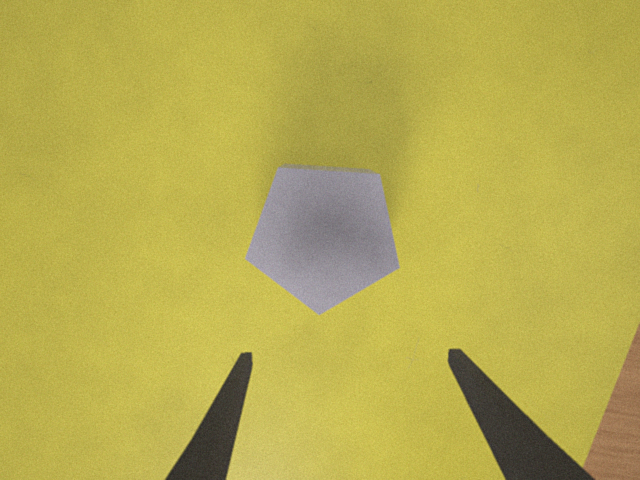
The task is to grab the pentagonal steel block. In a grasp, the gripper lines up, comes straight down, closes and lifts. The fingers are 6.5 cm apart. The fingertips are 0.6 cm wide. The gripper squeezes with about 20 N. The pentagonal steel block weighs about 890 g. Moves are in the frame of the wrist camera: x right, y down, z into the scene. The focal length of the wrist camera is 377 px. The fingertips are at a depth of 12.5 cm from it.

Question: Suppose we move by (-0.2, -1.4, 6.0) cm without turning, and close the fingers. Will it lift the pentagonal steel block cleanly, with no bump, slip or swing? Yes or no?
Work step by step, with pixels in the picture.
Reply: Open fingertips: (270, 290) and (402, 288)
Their height above the table: 2.4 cm
Way in: clear.
The fingers overlap it by 1.0 cm from their tips.
They meet a corner or a slope.
That's too steep for friction to hold.
Answer: No

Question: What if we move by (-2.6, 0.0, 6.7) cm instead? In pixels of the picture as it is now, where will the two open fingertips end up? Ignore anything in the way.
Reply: (224, 316) and (351, 314)

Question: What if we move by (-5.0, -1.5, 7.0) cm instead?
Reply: (180, 287) and (306, 285)

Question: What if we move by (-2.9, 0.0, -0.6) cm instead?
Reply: (156, 364) and (362, 360)

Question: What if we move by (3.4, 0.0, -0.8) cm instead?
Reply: (358, 366) and (566, 362)

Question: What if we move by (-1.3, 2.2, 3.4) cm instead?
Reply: (234, 385) and (389, 383)

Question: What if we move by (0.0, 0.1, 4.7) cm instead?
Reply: (270, 328) and (413, 326)

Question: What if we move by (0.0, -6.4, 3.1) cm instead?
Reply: (265, 179) and (422, 177)
